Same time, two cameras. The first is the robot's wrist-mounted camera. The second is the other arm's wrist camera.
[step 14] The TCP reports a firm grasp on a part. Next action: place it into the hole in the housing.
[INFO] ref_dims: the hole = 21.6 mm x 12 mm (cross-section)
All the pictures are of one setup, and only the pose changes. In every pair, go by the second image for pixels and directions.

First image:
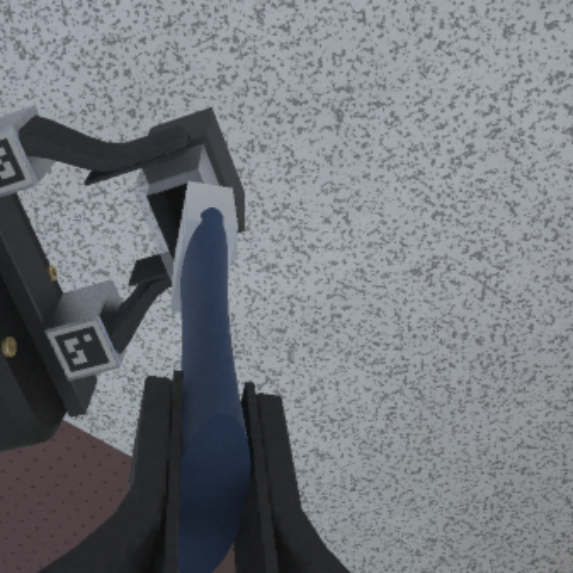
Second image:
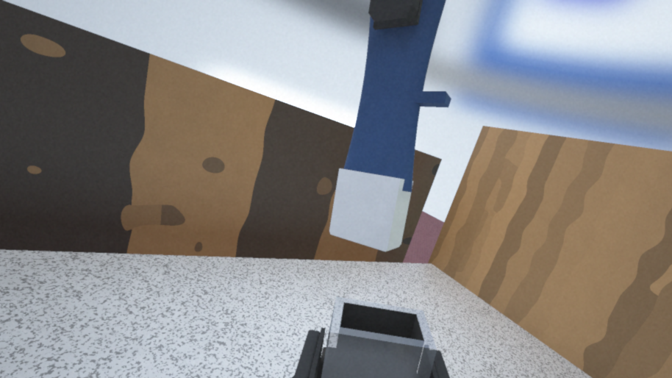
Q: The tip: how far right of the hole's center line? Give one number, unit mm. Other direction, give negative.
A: -8.8

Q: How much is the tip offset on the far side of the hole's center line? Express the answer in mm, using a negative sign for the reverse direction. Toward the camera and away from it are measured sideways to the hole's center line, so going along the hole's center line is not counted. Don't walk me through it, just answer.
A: 8.1

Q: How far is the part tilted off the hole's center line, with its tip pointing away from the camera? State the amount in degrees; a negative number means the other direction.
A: -4.6

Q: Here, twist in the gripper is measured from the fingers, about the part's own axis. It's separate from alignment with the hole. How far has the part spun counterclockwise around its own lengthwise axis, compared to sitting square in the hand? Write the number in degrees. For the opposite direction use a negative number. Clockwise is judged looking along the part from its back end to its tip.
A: 0.0
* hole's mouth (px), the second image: [381, 320]
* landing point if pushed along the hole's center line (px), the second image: [354, 298]

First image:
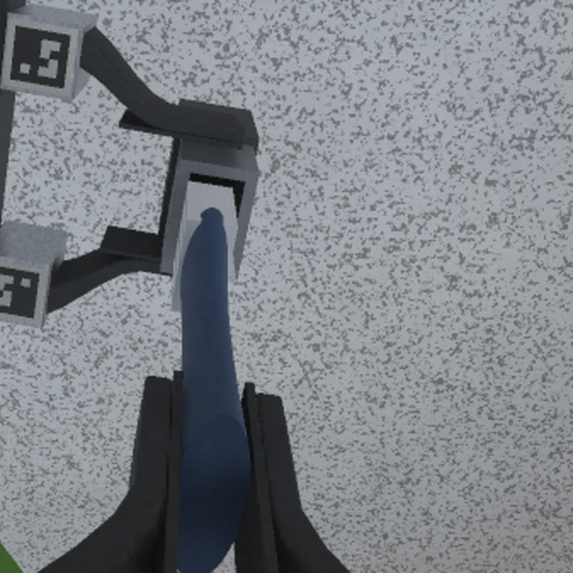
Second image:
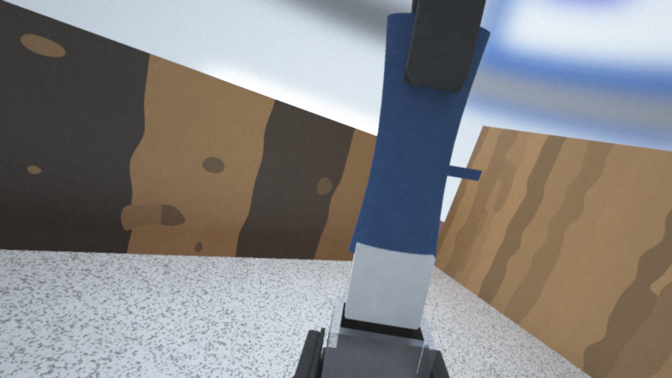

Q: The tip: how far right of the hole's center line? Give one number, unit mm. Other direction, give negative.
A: -0.5

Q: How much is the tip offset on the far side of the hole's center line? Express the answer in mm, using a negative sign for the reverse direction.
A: -1.7

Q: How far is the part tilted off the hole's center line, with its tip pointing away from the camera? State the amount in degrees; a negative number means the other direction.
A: 0.0

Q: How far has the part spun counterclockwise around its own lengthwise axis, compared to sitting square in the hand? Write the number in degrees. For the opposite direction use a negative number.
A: 0.0
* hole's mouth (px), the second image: [381, 320]
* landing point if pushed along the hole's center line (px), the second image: [378, 323]

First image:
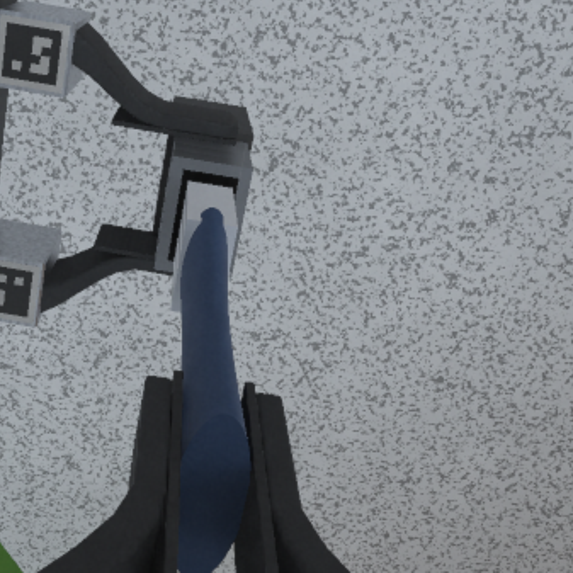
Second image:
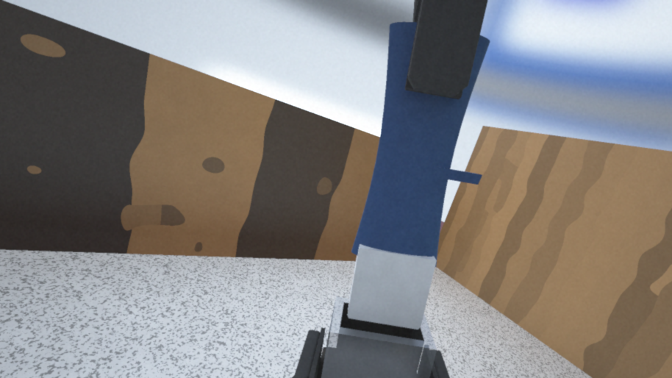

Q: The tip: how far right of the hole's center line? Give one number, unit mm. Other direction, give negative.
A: 0.0

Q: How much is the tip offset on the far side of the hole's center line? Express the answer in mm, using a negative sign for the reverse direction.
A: 0.0

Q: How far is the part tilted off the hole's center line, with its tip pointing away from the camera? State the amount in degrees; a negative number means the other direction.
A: 0.0

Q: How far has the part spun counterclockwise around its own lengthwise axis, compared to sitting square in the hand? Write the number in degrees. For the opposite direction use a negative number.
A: 0.0
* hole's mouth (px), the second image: [381, 320]
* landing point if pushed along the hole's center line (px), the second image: [381, 320]

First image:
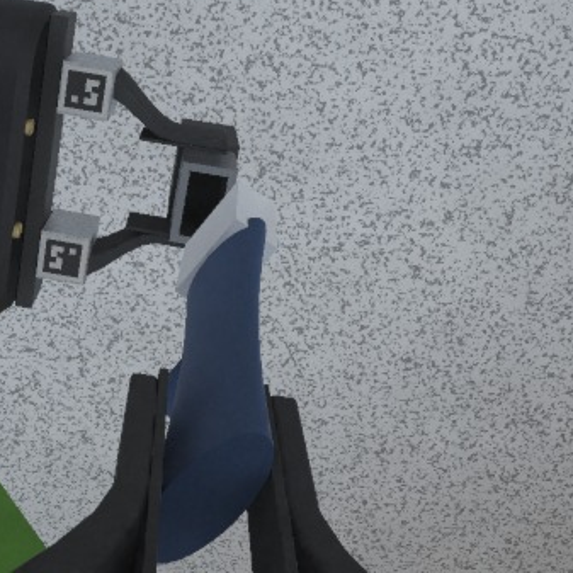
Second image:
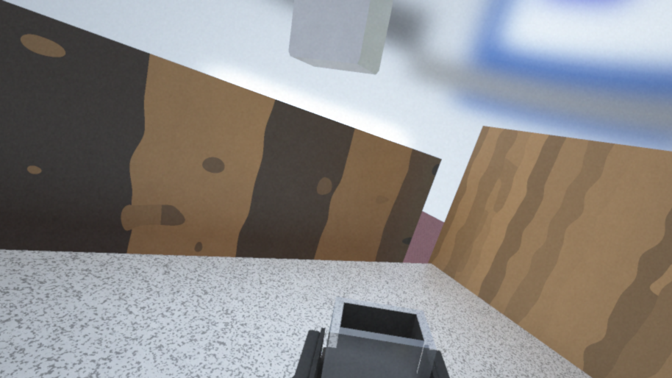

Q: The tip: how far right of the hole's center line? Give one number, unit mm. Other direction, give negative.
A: -22.4

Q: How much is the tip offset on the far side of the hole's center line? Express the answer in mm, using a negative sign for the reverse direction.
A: 0.8

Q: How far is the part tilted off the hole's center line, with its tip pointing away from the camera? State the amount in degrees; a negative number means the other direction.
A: 5.0

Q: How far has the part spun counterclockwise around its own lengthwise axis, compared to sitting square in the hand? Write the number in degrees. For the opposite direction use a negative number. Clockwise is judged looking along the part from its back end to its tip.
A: -26.5
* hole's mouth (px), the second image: [381, 320]
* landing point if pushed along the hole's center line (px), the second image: [300, 305]
